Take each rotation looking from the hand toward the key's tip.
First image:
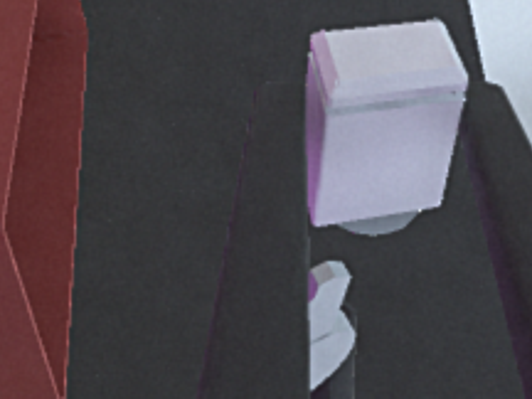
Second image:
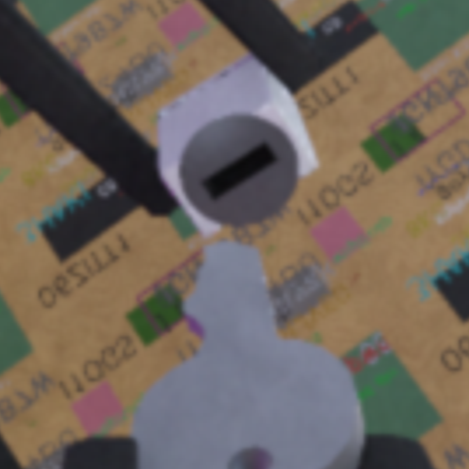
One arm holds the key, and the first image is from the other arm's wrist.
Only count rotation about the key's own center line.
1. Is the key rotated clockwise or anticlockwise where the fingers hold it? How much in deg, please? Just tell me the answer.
Anticlockwise, 16°

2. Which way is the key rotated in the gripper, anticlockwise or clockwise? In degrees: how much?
Anticlockwise, 16°

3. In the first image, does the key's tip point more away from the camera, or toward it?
Toward
